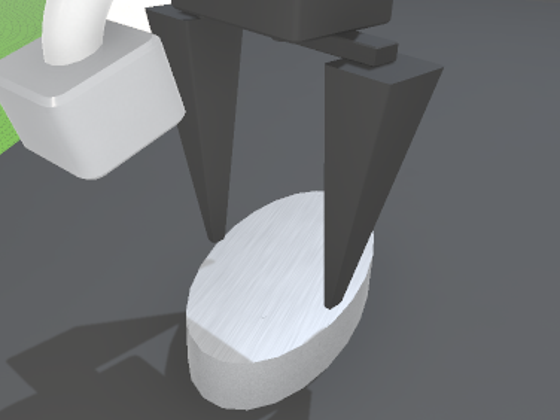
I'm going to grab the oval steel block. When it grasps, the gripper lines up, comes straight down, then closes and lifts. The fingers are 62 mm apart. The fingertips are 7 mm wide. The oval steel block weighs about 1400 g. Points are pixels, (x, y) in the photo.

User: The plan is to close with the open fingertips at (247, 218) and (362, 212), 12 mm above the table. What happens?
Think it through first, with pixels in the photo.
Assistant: Way in: clear.
The fingers overlap it by 10 mm from their tips.
They meet a corner or a slope.
That's too steep for friction to hold.
Answer: It slips out of the fingers as they lift.
